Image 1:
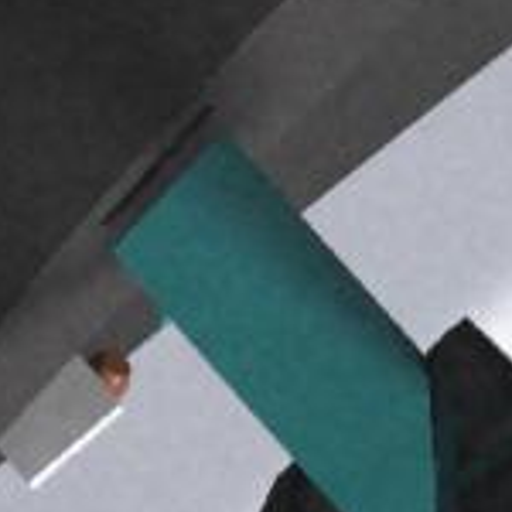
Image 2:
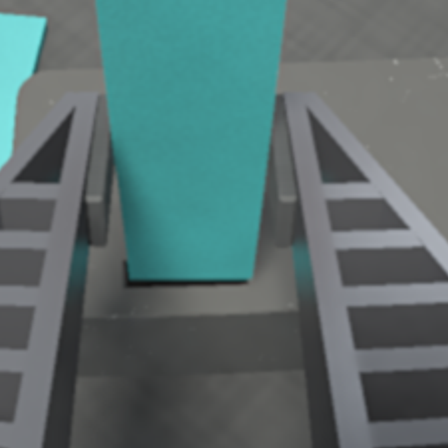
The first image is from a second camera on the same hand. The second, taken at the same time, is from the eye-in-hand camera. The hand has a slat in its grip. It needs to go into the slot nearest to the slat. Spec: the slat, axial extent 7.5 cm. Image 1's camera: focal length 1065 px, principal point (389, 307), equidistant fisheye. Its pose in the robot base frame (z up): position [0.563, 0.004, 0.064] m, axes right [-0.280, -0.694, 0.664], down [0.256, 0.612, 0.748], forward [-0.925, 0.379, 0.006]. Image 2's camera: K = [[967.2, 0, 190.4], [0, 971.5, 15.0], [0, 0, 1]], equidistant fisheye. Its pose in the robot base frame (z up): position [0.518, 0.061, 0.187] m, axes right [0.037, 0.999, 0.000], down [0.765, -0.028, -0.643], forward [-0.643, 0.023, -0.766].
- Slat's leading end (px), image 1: (169, 192)
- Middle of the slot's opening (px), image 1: (158, 166)
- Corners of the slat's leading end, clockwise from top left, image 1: (215, 137), (230, 134), (127, 243), (110, 249)
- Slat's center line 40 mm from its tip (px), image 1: (382, 435)
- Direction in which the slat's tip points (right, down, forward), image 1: [-0.66, -0.75, 0.00]
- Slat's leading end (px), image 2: (190, 268)
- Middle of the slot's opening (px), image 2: (185, 272)
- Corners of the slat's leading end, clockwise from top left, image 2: (130, 256), (251, 256), (251, 279), (129, 279)
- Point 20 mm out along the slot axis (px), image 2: (184, 219)
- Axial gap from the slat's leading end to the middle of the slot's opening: 4 mm
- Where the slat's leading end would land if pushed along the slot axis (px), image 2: (190, 276)
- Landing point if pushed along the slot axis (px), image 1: (151, 172)
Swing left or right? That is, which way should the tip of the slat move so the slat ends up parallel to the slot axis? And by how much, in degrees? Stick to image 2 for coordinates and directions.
0.0°
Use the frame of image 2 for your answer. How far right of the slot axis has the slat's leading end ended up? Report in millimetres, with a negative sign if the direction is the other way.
1
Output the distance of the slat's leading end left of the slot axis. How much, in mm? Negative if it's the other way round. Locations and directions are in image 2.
-1
